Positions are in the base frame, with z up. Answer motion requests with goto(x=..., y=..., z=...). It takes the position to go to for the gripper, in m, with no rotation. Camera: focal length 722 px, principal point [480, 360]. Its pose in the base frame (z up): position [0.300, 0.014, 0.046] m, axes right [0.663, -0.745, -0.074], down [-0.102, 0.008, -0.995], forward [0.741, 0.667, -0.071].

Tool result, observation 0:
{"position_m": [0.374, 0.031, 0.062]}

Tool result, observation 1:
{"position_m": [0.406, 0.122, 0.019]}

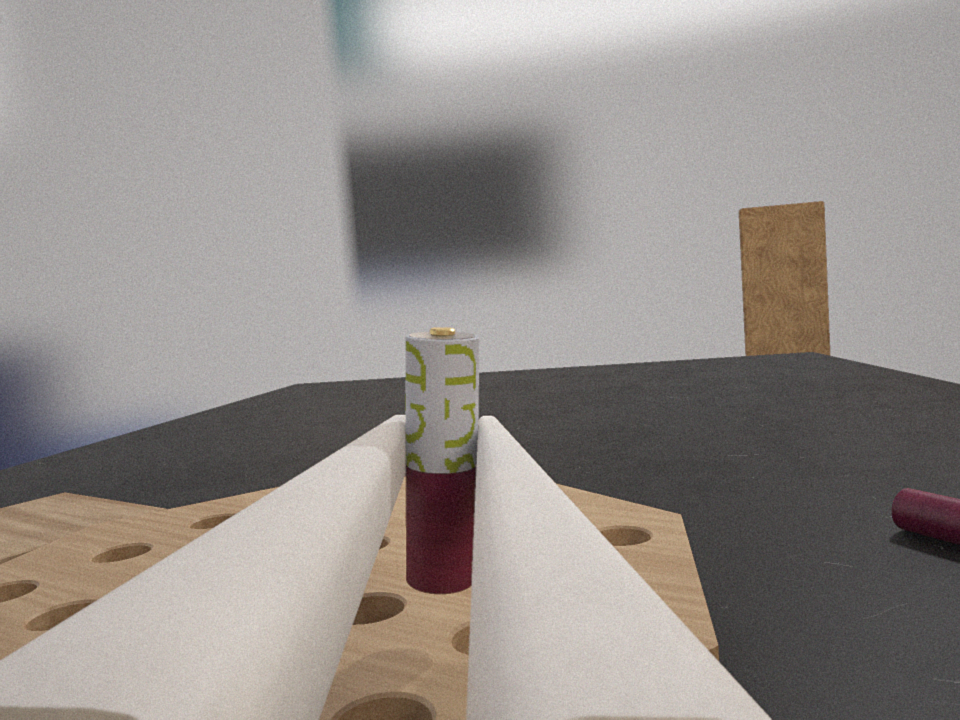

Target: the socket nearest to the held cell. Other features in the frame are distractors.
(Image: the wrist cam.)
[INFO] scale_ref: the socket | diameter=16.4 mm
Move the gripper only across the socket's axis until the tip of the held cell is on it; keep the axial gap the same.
goto(x=0.411, y=0.113, z=0.019)
